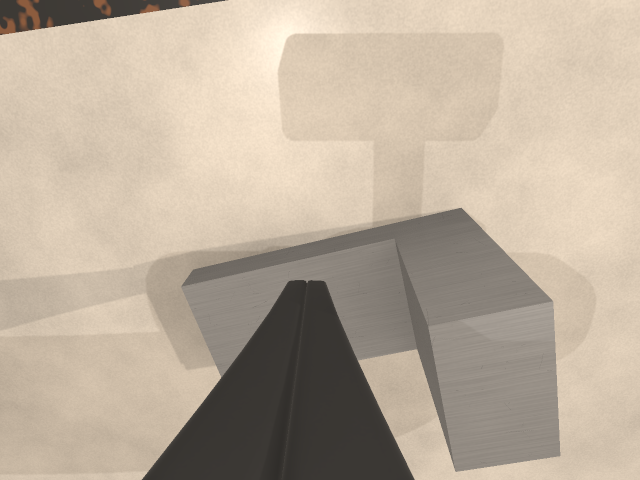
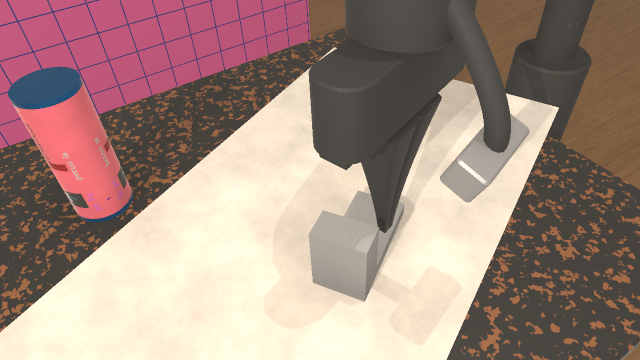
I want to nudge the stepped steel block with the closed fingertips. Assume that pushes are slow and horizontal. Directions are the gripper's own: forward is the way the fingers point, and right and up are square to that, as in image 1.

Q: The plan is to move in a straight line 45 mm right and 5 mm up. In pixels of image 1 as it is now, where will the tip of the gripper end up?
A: (457, 274)

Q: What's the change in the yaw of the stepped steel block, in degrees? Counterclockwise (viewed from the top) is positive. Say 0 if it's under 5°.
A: -26
